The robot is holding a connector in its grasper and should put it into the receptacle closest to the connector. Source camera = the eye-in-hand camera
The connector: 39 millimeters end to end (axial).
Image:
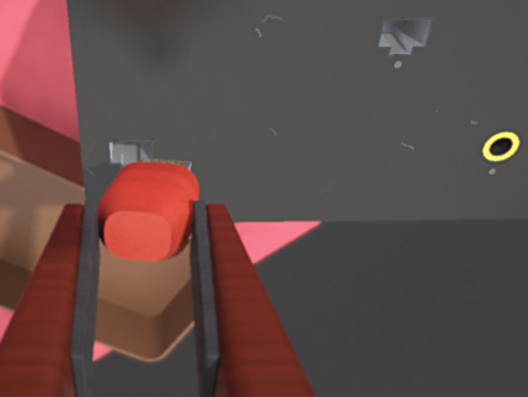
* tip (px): x=166, y=172
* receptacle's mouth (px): x=130, y=152
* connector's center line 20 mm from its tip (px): x=153, y=201
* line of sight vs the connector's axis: 19.5 degrees
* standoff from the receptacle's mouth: 33 mm
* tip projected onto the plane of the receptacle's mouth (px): x=163, y=105
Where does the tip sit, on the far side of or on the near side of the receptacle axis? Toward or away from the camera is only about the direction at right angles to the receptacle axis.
near side
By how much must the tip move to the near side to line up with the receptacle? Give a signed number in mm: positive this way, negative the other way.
-16
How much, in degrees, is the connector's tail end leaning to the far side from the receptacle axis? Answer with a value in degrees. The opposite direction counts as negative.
-16.6
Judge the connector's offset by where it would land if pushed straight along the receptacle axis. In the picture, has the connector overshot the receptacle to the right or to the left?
It has overshot to the right.
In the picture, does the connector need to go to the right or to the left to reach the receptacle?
It needs to go to the left.
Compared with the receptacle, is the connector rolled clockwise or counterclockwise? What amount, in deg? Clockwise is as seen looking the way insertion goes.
clockwise, 1.1 degrees
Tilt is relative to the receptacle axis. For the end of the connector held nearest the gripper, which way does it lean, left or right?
left
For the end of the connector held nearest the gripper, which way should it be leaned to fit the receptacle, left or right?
right
